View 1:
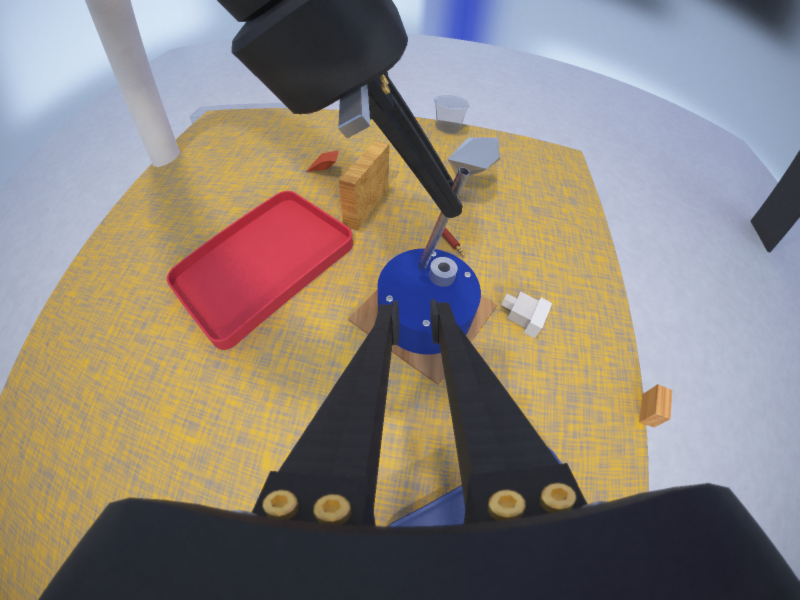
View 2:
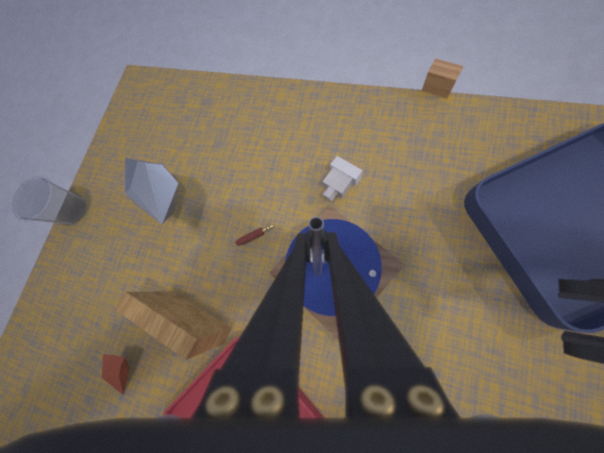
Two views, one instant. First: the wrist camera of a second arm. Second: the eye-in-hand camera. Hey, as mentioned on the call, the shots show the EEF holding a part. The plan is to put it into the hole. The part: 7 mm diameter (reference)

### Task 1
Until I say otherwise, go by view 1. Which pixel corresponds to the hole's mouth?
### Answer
(444, 267)
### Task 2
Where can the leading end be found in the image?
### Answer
(421, 266)
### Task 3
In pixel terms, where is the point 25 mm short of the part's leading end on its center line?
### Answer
(429, 248)
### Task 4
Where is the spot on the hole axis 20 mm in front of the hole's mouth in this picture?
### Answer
(447, 250)
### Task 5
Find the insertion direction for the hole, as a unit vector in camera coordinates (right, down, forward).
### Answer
[-0.04, 0.57, 0.82]
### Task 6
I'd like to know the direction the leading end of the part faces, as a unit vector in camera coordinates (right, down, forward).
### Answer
[-0.19, 0.47, 0.86]
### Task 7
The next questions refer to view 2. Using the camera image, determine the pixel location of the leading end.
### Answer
(317, 272)
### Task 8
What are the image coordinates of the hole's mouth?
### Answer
(317, 250)
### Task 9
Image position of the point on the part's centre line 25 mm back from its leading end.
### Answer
(317, 264)
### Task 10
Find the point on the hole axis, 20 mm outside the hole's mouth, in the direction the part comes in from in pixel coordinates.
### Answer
(314, 246)
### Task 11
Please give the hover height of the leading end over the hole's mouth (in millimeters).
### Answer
1.5
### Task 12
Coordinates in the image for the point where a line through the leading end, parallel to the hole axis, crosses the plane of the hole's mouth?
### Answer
(317, 272)
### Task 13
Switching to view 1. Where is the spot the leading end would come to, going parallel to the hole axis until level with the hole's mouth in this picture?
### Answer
(421, 267)
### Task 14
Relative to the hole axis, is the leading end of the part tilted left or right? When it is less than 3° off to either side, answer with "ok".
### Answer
left
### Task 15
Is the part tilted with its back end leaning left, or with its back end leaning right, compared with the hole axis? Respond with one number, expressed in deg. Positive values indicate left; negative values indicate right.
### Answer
-10
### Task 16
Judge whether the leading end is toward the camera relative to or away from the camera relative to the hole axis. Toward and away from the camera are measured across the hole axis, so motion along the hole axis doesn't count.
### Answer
toward
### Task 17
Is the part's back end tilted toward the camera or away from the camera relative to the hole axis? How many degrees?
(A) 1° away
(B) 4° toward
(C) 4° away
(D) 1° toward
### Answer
B
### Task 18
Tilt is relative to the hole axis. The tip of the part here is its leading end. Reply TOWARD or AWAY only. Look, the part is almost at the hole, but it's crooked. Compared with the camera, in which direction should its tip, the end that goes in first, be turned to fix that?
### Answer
TOWARD
